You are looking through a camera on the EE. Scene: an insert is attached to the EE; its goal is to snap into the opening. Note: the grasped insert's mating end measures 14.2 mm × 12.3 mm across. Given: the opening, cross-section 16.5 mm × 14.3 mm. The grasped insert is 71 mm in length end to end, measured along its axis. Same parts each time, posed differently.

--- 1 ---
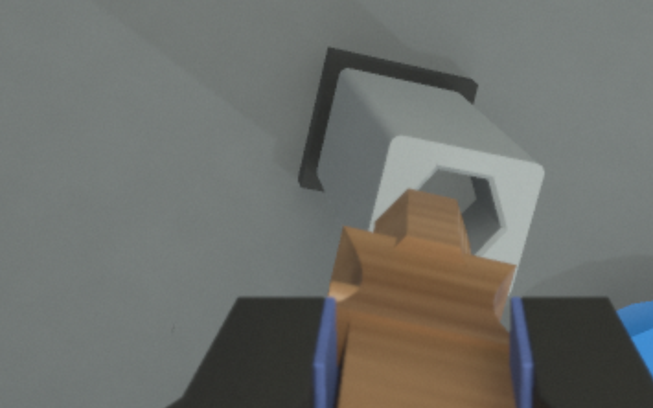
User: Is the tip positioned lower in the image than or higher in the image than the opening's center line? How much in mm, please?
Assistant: 2.0 mm higher
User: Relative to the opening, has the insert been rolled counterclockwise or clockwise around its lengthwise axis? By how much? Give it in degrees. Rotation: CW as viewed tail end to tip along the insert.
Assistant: 1° counterclockwise
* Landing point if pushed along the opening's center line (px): (407, 209)
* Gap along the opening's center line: 11.7 mm

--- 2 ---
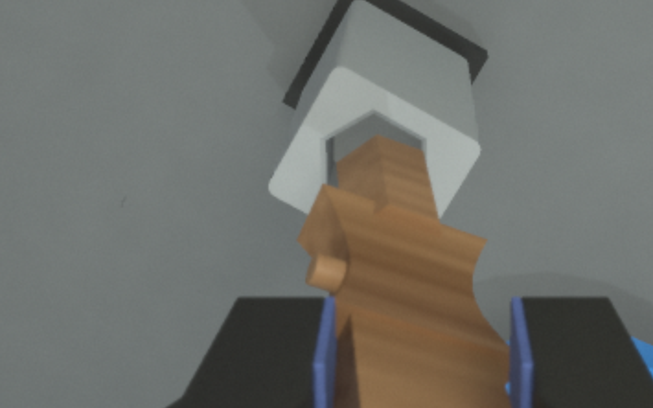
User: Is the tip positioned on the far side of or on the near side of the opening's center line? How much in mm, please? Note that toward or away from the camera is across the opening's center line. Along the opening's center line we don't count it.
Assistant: 1.9 mm to the near side
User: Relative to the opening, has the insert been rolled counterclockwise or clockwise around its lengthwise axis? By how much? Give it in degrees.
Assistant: 6° counterclockwise
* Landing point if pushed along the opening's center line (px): (384, 157)
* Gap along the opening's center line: 9.2 mm

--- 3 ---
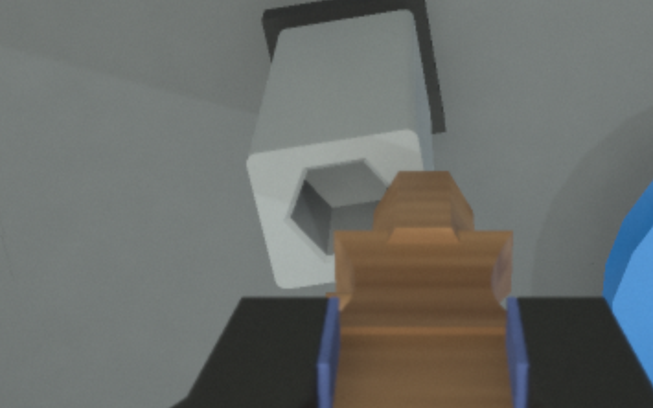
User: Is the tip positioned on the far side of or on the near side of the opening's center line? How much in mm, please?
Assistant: 2.2 mm to the near side
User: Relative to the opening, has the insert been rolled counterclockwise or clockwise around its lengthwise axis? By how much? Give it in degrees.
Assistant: 9° clockwise
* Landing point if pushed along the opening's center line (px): (423, 200)
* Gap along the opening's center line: 3.1 mm

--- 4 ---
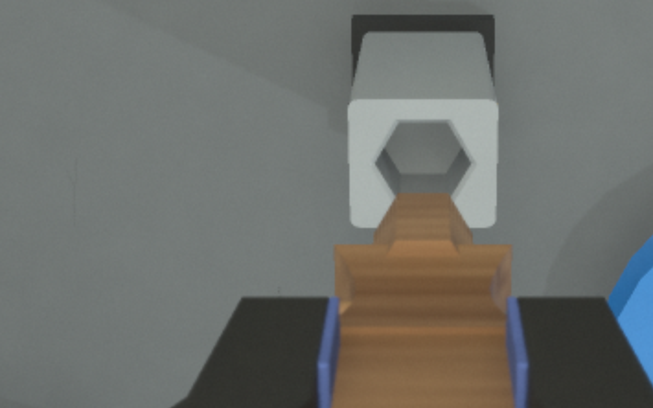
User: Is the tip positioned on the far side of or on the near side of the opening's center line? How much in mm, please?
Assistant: 0.0 mm
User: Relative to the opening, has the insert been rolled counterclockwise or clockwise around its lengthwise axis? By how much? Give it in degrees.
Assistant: 0°
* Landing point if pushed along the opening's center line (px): (423, 164)
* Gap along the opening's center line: 33.2 mm

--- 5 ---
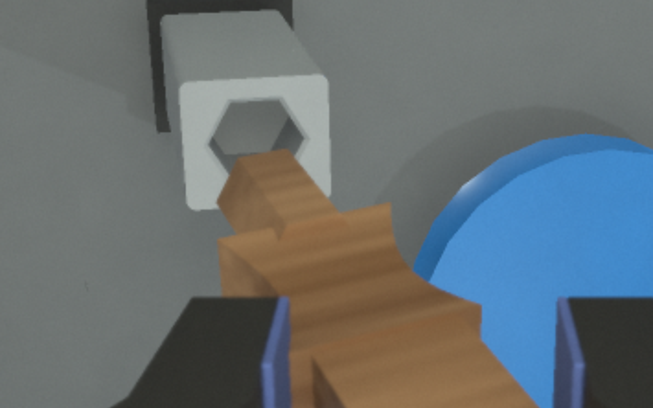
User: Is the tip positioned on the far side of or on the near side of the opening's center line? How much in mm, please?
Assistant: 6.5 mm to the near side
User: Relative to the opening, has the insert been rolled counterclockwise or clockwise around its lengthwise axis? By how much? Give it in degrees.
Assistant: 3° counterclockwise
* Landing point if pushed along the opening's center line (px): (232, 112)
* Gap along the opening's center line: 41.3 mm
